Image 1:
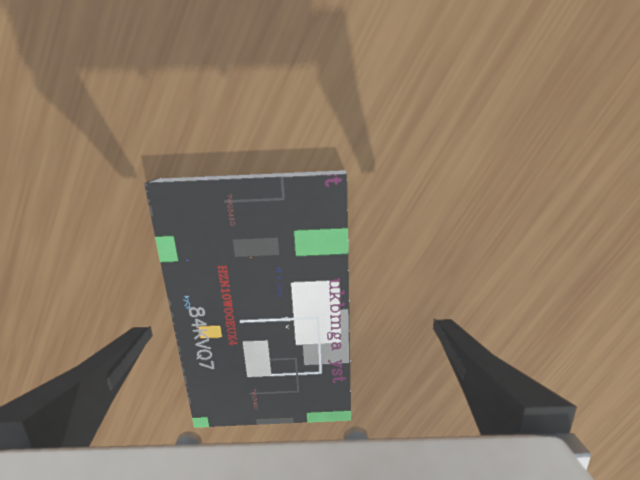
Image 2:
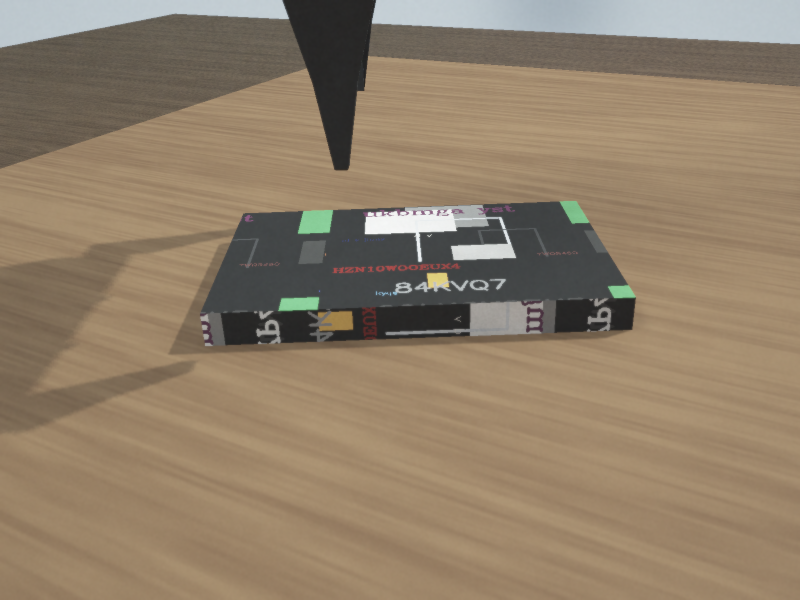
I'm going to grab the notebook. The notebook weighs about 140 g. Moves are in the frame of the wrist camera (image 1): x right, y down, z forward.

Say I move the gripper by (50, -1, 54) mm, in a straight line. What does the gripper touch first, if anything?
The notebook

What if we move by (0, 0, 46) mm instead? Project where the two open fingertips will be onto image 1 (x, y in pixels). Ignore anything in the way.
(195, 307) and (403, 301)

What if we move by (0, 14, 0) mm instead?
(152, 368) and (433, 361)

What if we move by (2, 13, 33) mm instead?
(190, 340) and (414, 334)

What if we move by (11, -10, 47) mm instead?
(217, 288) and (424, 283)
